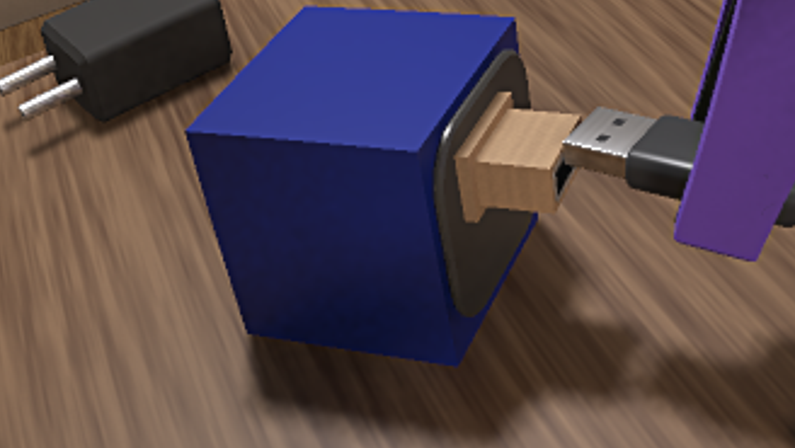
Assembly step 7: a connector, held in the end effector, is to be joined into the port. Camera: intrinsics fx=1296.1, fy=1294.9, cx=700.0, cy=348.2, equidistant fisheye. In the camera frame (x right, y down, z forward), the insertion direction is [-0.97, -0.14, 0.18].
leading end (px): (580, 134)
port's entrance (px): (567, 163)
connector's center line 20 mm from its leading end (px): (691, 160)
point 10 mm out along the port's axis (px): (626, 170)
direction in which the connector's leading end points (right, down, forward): [-0.91, -0.27, 0.33]
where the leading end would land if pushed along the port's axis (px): (567, 133)
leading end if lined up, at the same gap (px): (580, 165)
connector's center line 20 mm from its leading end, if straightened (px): (700, 147)

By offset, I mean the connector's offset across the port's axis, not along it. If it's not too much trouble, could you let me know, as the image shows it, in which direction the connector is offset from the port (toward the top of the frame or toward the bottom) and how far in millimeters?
Toward the top of the frame, 5.0 mm

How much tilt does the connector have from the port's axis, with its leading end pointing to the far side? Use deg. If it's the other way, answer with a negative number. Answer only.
10

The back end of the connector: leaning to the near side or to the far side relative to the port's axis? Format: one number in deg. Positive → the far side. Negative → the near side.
-10

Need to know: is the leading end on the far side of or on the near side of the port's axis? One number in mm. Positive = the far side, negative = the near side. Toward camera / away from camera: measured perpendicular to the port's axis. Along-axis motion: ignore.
-1.9

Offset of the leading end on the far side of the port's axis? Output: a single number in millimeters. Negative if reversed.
-1.9

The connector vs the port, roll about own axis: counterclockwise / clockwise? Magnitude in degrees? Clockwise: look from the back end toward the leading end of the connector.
0°

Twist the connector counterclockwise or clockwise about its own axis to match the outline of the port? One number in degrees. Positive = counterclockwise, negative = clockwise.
0

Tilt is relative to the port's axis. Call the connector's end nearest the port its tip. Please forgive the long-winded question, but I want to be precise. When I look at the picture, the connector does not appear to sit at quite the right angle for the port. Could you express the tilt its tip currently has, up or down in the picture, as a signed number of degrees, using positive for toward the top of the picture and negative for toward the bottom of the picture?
+7°

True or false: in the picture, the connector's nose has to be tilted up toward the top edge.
False
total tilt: 12°
